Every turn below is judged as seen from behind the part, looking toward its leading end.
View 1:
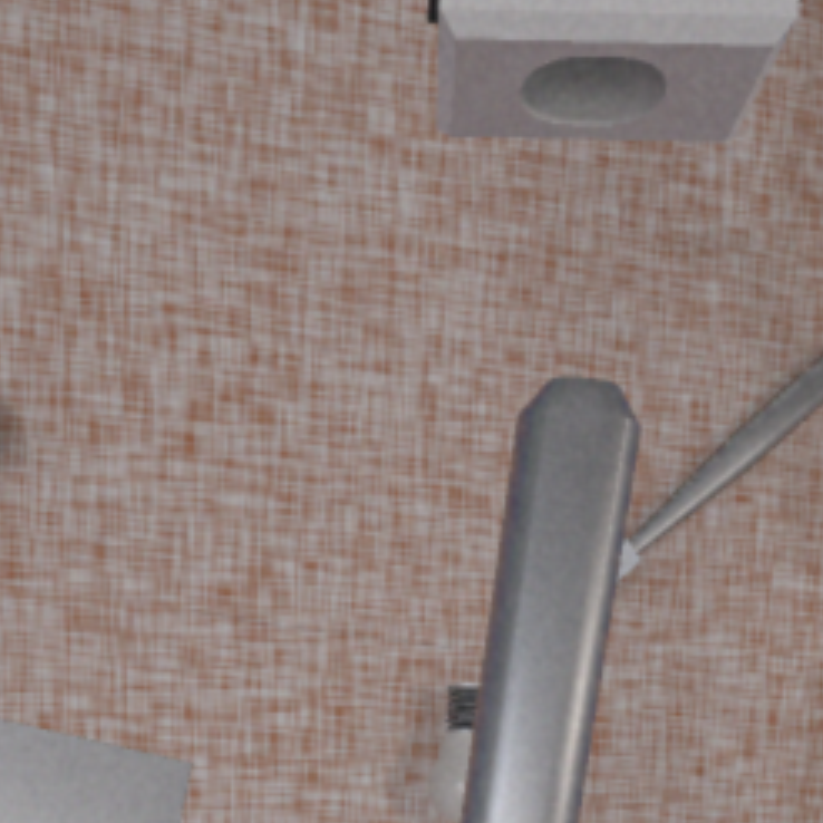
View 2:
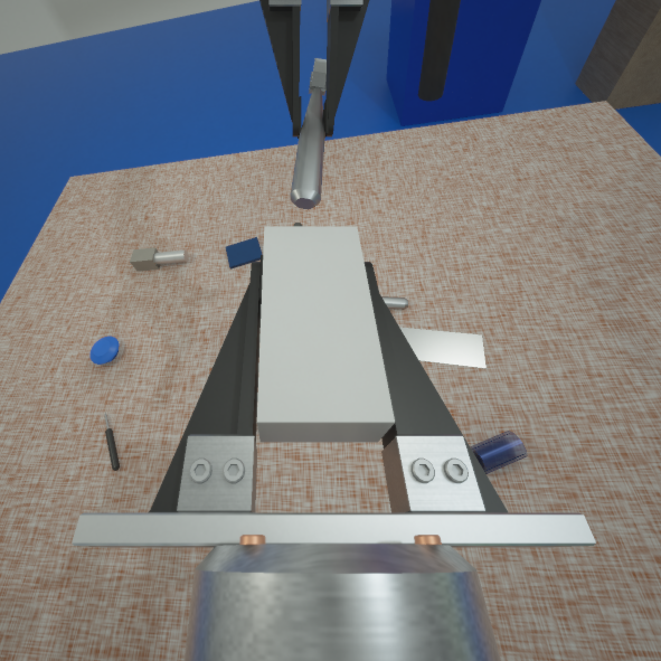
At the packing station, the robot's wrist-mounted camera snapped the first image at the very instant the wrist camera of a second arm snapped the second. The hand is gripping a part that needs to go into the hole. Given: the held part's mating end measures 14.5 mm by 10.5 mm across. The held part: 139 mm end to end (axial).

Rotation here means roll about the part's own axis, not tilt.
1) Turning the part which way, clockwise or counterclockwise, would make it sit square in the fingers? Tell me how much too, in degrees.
6° clockwise
